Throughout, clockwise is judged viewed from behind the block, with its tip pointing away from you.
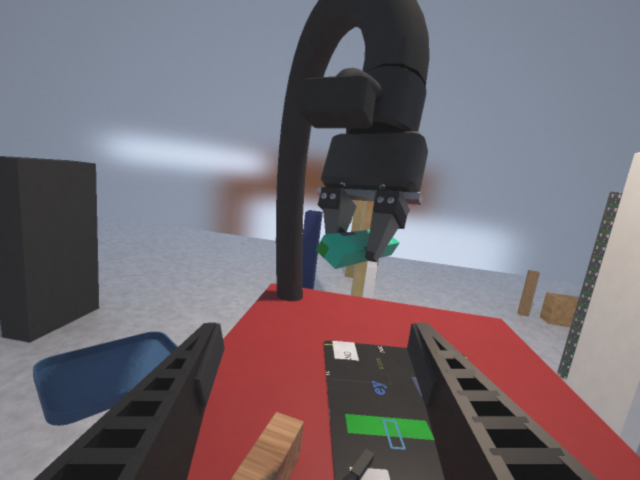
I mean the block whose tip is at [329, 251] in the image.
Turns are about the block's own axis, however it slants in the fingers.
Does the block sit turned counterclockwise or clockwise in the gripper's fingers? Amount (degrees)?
counterclockwise, 29°
